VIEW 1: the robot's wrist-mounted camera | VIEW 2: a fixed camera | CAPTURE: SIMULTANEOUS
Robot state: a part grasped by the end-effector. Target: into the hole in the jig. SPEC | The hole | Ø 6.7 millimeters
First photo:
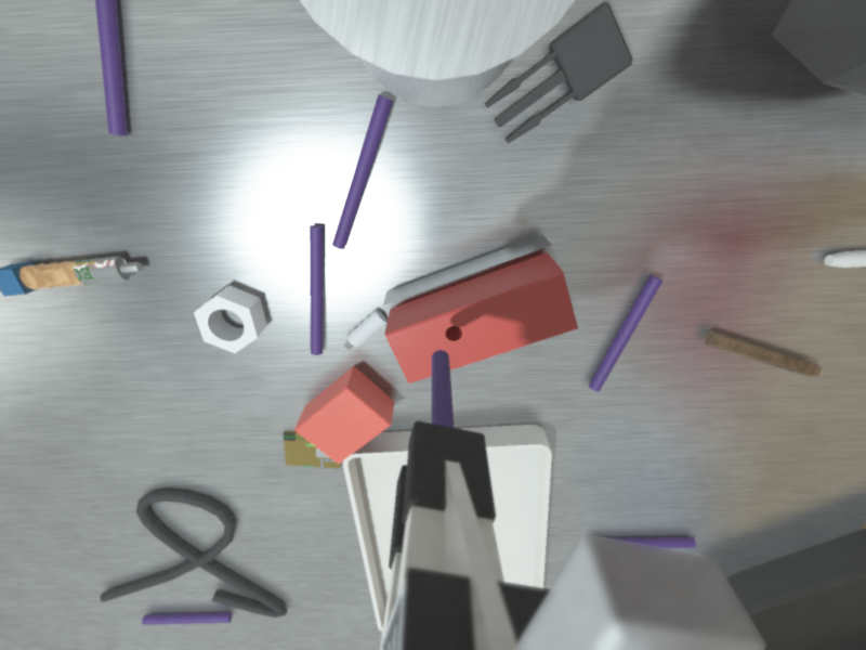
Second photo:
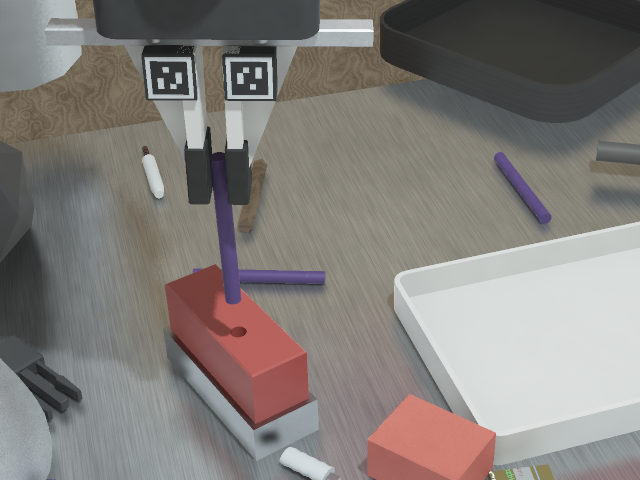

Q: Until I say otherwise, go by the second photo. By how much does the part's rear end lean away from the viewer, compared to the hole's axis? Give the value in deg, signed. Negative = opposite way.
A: 0.3
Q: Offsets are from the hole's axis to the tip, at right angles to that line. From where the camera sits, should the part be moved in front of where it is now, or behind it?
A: behind
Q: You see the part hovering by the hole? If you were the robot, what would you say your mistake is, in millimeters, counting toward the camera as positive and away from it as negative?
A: +5.6 mm
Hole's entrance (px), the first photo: [453, 333]
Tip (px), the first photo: [440, 357]
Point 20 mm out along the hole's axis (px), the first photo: [456, 359]
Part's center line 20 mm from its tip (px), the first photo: [441, 390]
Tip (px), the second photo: [233, 299]
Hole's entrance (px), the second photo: [238, 331]
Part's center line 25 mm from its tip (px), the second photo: [227, 246]
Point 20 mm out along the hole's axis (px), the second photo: [234, 292]
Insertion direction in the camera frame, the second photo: [0.03, 0.81, 0.58]
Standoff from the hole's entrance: 21.0 mm
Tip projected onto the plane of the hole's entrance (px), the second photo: [237, 341]
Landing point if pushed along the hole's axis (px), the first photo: [439, 330]
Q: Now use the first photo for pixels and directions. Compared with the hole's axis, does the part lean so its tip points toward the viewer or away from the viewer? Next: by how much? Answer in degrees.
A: 0.4° away
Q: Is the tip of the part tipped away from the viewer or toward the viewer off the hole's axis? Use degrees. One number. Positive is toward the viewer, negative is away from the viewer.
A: -0.4
